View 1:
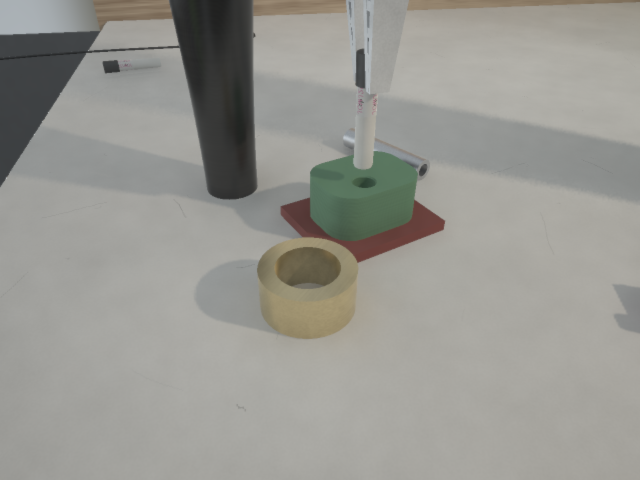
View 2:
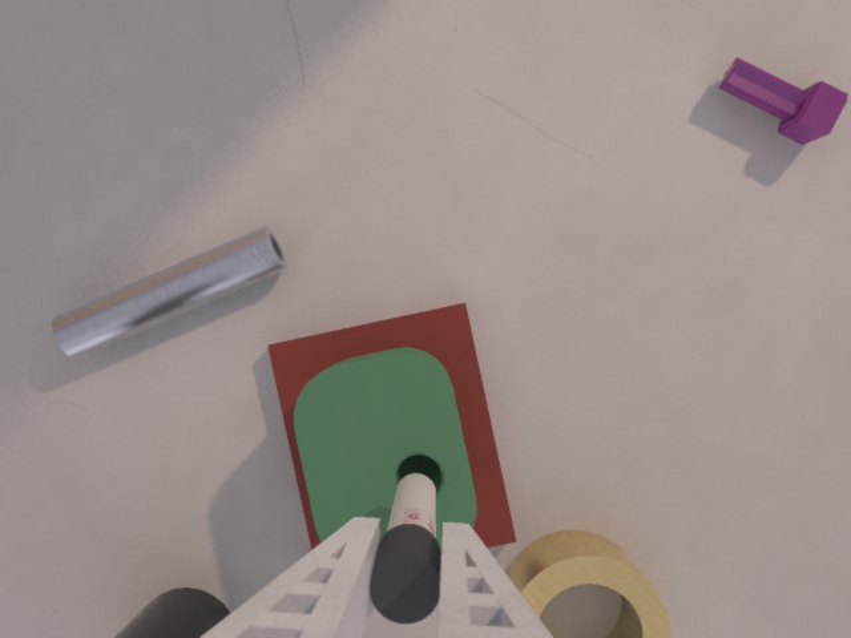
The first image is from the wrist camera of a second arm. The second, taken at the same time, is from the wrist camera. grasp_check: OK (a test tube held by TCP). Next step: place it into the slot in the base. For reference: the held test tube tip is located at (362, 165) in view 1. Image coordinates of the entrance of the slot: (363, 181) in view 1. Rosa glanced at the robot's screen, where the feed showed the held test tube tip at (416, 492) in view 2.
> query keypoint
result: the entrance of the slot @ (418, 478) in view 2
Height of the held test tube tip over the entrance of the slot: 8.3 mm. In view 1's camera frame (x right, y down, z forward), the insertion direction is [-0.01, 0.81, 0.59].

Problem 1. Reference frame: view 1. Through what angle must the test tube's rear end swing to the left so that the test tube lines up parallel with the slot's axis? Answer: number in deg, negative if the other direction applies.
0
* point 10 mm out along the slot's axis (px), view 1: (365, 161)
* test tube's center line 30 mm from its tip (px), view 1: (366, 100)
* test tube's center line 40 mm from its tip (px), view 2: (408, 562)
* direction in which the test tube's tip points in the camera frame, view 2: [0.02, -0.02, 1.00]
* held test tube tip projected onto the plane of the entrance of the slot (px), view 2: (417, 482)
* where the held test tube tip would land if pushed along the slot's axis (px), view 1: (361, 181)
